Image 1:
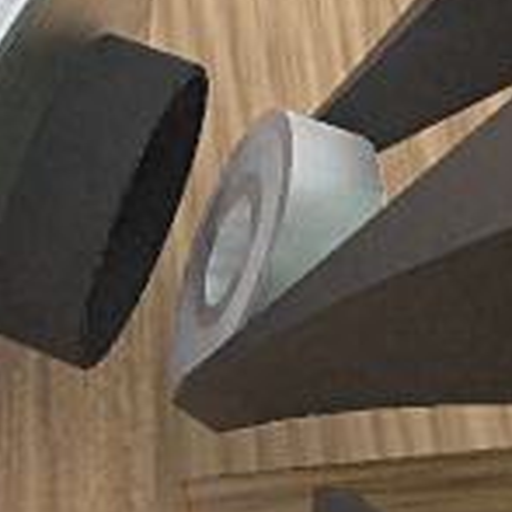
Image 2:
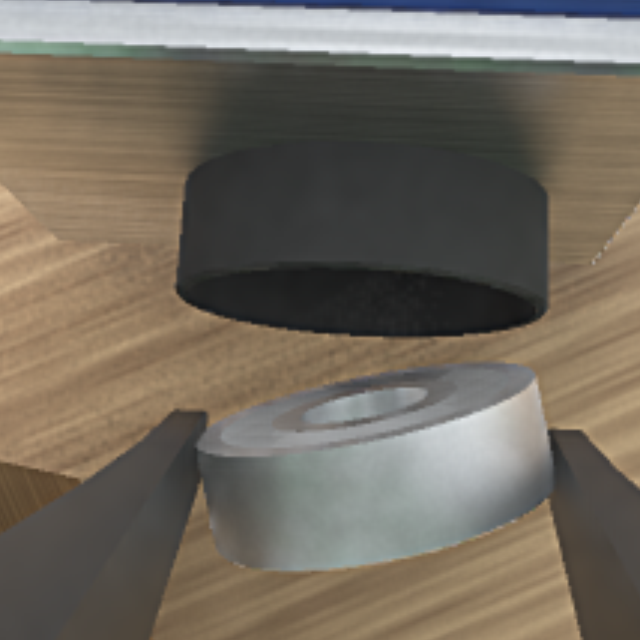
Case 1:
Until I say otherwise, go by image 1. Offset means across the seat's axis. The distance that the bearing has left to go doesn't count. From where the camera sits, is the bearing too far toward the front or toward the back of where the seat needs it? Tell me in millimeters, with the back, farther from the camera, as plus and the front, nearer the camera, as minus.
+2 mm
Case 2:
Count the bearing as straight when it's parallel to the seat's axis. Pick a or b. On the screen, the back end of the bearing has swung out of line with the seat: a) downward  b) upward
b
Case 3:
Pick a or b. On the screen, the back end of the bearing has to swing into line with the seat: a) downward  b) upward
a
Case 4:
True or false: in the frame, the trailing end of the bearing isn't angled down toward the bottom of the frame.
True
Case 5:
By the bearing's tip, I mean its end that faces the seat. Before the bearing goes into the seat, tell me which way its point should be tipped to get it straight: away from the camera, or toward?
Away
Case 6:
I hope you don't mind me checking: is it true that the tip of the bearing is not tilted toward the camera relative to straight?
No
